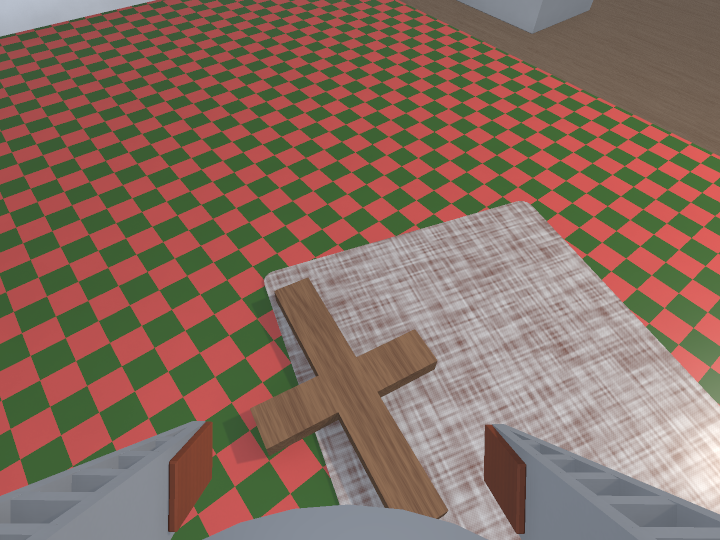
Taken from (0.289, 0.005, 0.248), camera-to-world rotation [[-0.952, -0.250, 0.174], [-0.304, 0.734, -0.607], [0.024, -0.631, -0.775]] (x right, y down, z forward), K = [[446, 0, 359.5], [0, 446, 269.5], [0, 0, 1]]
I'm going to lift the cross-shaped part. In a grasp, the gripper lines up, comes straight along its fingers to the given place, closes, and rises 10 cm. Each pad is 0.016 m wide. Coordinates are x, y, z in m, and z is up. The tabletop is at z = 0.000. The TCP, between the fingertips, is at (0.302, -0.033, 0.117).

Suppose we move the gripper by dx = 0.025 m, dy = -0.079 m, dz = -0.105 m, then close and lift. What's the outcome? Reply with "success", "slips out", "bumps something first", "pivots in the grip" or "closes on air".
bumps something first
